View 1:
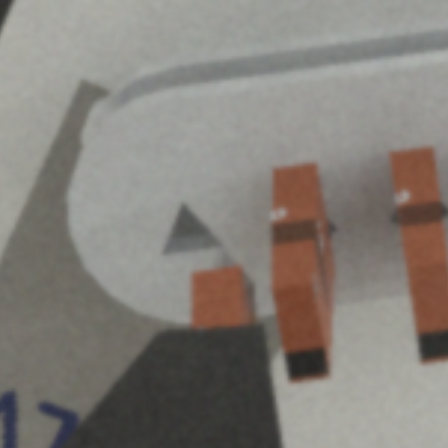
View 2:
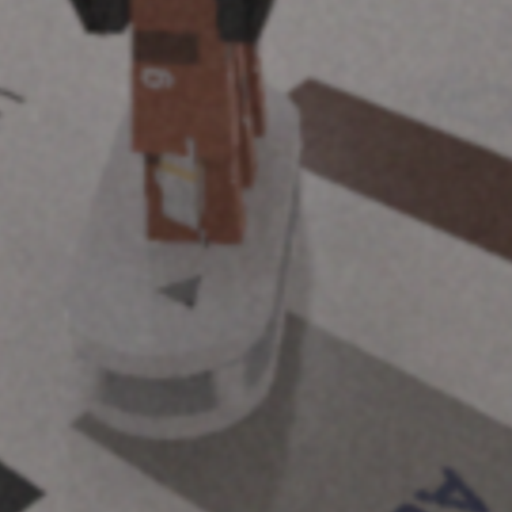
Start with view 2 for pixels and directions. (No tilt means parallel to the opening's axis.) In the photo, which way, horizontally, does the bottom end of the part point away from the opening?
Left

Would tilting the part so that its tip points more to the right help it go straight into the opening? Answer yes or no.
yes

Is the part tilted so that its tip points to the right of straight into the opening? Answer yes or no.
no

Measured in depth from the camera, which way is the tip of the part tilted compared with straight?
Toward the camera

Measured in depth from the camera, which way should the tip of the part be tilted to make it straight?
Away from the camera

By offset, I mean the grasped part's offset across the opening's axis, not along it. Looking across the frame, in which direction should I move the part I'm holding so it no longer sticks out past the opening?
To the left.

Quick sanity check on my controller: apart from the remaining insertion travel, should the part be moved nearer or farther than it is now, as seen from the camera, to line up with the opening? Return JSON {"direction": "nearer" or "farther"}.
{"direction": "nearer"}

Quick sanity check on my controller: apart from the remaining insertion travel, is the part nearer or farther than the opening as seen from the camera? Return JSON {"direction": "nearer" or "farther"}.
{"direction": "farther"}

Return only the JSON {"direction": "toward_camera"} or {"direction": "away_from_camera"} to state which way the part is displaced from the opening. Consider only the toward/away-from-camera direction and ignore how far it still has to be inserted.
{"direction": "away_from_camera"}
